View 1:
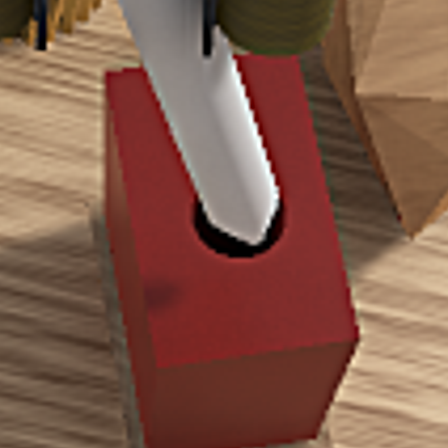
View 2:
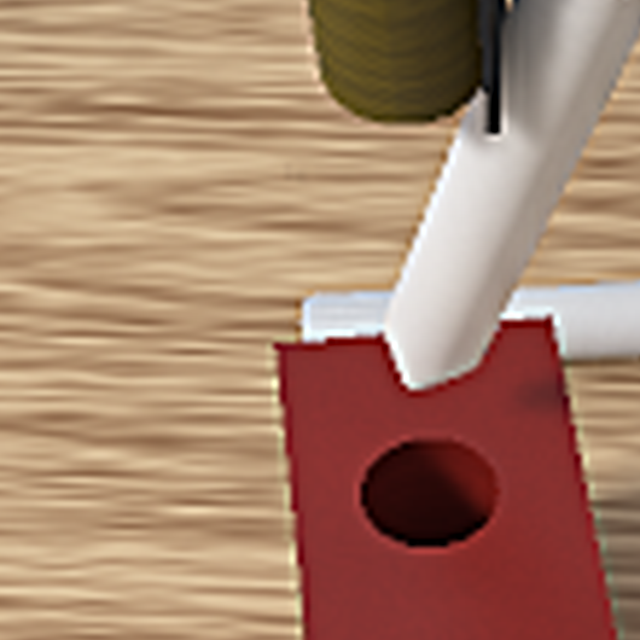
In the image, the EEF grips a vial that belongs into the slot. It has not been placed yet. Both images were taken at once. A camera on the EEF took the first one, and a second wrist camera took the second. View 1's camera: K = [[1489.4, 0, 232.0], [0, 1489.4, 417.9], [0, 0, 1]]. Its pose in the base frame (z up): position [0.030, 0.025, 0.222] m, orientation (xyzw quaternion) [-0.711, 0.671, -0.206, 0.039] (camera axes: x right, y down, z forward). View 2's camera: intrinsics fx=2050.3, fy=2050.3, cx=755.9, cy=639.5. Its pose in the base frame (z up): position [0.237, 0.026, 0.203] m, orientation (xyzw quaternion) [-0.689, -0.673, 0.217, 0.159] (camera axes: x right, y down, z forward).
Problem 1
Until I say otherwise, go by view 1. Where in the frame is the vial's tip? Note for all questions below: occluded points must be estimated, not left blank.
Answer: (254, 236)
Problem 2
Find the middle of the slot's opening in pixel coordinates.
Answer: (238, 214)
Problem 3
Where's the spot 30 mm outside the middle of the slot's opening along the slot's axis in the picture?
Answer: (260, 101)
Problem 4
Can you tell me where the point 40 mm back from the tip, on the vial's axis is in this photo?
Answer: (179, 35)
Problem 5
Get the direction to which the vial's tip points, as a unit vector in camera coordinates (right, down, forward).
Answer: [0.21, 0.42, 0.88]
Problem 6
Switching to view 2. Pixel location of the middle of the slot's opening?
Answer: (430, 491)
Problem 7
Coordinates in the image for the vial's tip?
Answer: (415, 379)
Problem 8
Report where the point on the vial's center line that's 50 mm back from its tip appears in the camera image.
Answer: (570, 29)
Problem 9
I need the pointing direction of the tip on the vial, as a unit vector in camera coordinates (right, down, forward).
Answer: [-0.36, 0.40, 0.84]
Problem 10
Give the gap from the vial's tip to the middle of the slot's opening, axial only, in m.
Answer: 0.0080 m
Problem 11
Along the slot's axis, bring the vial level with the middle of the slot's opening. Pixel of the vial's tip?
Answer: (420, 433)
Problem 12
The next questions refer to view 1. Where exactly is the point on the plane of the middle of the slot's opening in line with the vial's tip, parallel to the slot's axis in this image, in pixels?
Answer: (249, 262)
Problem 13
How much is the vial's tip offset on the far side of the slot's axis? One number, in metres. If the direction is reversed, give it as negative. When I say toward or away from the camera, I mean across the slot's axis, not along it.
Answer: -0.0066
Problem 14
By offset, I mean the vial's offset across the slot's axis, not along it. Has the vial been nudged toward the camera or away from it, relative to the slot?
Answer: Toward it
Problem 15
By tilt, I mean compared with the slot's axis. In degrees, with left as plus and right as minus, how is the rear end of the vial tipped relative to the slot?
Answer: +18°
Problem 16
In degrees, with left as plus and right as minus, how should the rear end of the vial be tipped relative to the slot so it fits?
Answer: -18°
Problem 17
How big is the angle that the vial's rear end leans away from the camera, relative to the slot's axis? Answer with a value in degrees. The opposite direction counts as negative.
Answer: +4
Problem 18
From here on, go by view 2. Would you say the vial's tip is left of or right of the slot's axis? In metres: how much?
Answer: Left, 0.0004 m
